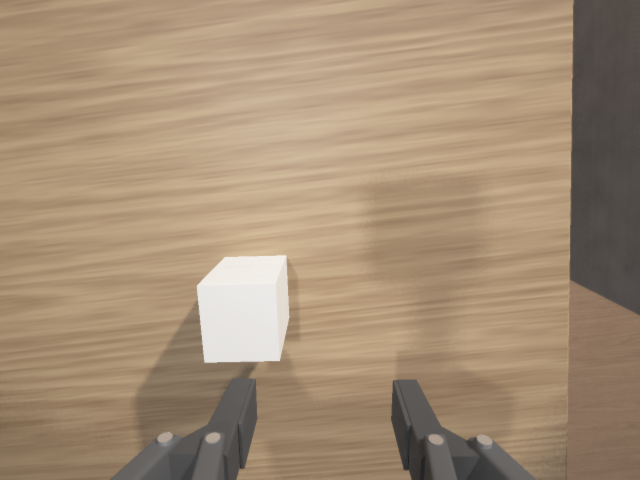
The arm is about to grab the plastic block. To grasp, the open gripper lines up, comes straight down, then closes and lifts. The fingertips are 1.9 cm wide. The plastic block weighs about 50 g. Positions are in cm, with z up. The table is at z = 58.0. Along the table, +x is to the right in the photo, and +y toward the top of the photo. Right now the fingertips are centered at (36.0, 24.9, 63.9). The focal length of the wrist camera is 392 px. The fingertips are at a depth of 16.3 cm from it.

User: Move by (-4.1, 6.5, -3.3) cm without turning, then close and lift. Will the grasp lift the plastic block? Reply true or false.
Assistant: false

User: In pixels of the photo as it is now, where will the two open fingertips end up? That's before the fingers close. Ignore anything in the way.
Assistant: (175, 230) and (296, 230)

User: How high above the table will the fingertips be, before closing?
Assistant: 2.6 cm

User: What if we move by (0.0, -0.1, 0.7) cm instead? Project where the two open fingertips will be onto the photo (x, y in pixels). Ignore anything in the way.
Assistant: (253, 411) and (394, 412)

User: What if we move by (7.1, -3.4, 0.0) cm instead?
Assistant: (424, 470) and (554, 471)
